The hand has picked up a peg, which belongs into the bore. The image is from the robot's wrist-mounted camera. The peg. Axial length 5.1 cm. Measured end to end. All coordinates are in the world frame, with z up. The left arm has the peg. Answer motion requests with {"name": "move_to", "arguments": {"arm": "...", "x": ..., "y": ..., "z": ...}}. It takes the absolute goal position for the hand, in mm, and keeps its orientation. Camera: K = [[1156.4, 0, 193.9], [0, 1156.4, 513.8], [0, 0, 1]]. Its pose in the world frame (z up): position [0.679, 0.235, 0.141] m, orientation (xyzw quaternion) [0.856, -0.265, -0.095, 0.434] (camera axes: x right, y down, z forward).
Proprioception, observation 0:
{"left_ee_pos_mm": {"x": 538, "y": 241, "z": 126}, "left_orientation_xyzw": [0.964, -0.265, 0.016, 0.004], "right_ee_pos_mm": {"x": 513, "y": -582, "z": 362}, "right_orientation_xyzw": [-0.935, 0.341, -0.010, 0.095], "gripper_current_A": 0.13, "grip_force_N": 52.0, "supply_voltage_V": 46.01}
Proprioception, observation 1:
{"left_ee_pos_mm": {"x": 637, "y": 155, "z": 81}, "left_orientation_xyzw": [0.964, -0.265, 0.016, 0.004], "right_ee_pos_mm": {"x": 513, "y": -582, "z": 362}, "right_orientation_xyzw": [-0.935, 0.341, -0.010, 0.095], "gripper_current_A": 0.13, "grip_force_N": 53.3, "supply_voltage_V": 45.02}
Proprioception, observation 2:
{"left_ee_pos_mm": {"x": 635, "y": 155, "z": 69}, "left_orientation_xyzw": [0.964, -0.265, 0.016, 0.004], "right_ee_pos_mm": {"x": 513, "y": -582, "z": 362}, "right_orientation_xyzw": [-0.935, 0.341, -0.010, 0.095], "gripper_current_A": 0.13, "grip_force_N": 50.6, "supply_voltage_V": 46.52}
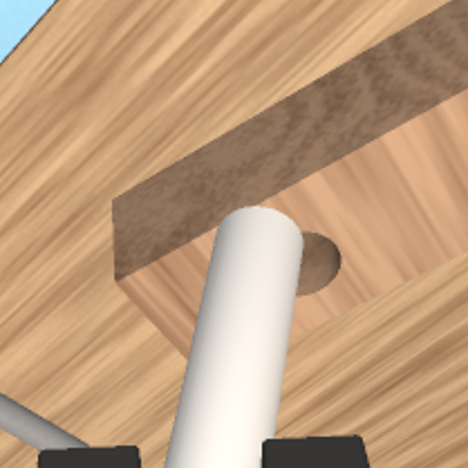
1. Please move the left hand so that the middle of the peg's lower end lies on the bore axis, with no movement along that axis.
{"name": "move_to", "arguments": {"arm": "left", "x": 634, "y": 139, "z": 69}}
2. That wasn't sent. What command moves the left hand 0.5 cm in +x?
{"name": "move_to", "arguments": {"arm": "left", "x": 640, "y": 155, "z": 69}}
